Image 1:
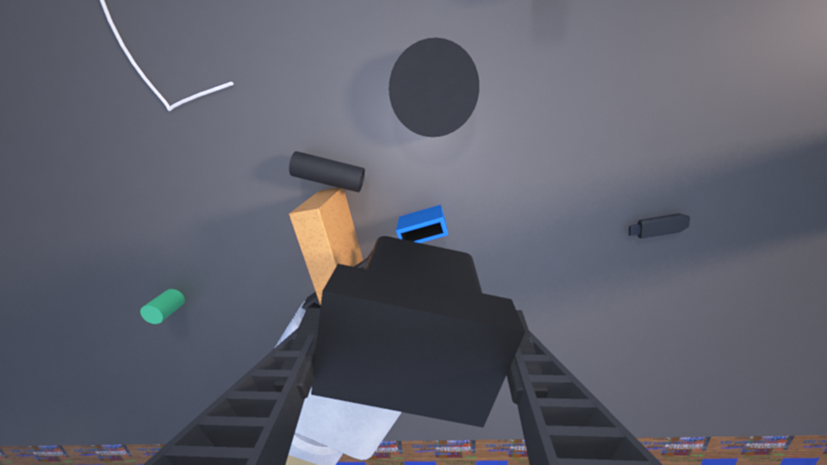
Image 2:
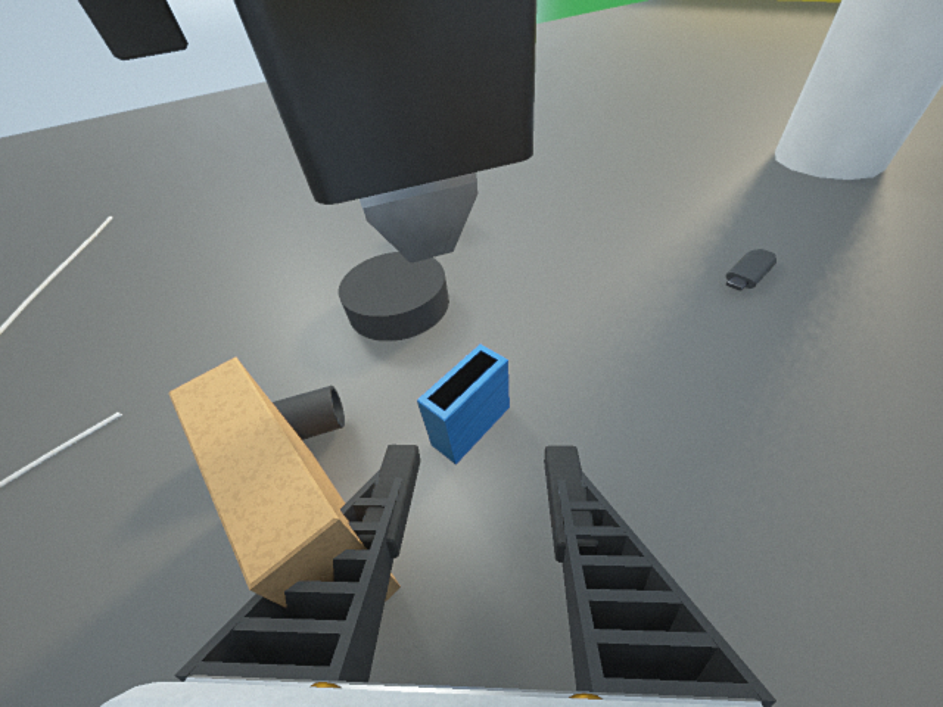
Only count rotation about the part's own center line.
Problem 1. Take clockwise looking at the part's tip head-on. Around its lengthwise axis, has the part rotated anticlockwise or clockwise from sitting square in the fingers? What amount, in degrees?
13 deg anticlockwise
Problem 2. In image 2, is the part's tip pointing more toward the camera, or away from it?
Away
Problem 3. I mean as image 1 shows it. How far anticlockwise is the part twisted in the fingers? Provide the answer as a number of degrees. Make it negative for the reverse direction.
-13
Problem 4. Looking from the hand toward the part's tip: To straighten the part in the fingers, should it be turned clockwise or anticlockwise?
Anticlockwise
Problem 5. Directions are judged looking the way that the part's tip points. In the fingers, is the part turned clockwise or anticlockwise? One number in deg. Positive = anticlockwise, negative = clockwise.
-13
